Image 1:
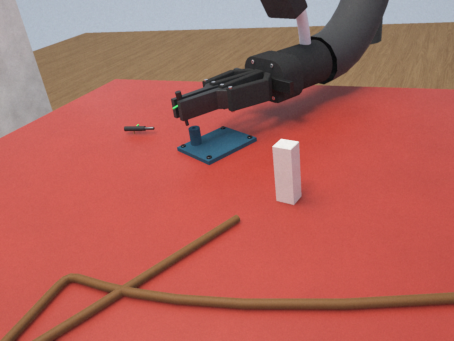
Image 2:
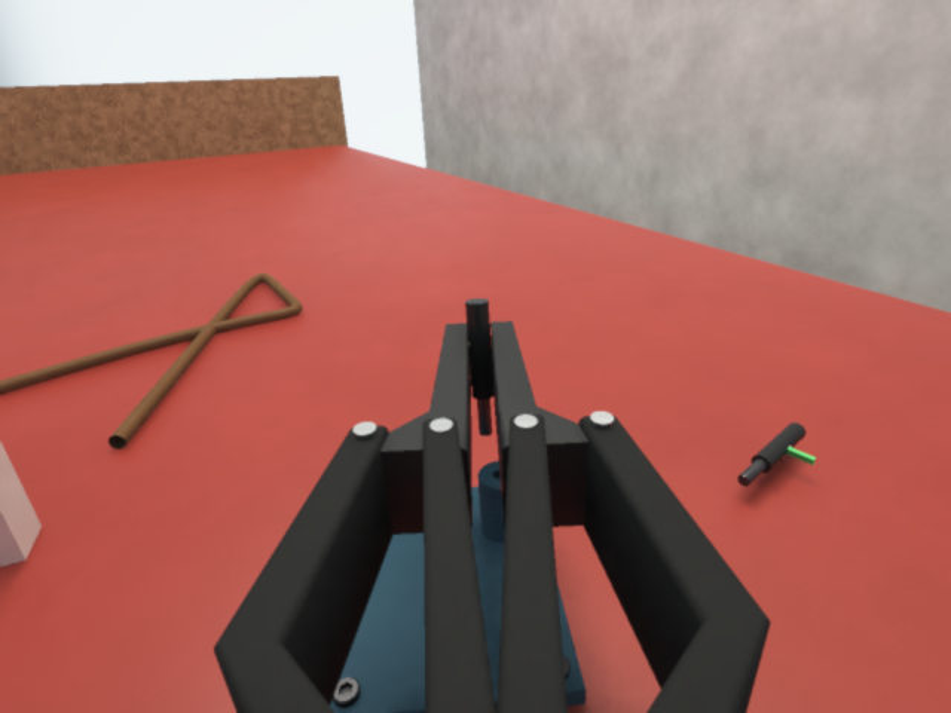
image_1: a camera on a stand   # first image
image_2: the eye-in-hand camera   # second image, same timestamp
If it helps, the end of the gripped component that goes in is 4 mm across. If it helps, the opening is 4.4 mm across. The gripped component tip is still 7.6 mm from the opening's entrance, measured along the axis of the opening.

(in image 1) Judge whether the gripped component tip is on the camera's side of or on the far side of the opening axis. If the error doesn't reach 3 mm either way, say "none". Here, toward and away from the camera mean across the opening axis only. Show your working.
Image 1: bottom at (187, 125), opening at (193, 127)
Image 2: bottom at (485, 433), opening at (500, 473)
Let g be the gap along the axis, d the offset away from image 1's camera, and s the offset to the right in image 1
s ≈ -6.6 mm
In image 1 it looks 4.0 mm out along the axis: 0.92 g + 0.38 d = 4.0
In image 2 it looks -4.1 mm across the axis (right is positive): 0.89 d - 0.46 s = -4.1
Solving: g = 7.7 mm, d = -8.0 mm
Final answer: camera's side
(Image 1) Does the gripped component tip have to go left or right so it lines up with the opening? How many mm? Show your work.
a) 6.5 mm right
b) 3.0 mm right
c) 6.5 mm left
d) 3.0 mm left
Bottom at (187, 125), opening at (193, 127)
Gap along the axis ≈ 7.6 mm
Pushed straight in, it lands at (188, 131)
Its miss has a component of 5.8 px left
Scale that way ≈ 0.89 px/mm
Offset = 5.8 / 0.89 = 6.5 mm
Final answer: a
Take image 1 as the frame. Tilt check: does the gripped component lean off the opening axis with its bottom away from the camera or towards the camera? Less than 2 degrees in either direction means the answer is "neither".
away
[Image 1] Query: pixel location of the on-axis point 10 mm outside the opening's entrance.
(192, 119)
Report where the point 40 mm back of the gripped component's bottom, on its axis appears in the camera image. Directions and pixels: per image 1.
(177, 92)
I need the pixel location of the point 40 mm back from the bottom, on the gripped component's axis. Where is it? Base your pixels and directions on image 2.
(476, 303)
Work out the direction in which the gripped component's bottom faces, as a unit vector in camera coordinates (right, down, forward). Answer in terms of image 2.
[0.06, 0.95, 0.30]
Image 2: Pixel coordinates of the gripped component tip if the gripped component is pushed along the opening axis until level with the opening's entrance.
(486, 454)
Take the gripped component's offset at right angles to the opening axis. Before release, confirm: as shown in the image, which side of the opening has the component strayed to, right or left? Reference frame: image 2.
Left
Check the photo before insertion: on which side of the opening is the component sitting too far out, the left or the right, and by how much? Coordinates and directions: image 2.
The left, 3.9 mm
